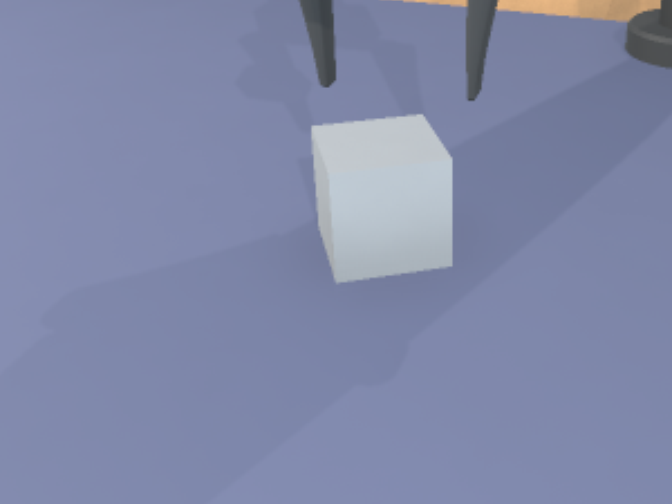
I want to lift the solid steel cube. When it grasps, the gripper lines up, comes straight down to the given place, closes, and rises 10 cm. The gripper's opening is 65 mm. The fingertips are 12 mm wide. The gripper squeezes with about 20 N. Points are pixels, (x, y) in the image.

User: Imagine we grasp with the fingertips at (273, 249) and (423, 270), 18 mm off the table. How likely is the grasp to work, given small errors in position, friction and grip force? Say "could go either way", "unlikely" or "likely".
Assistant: unlikely
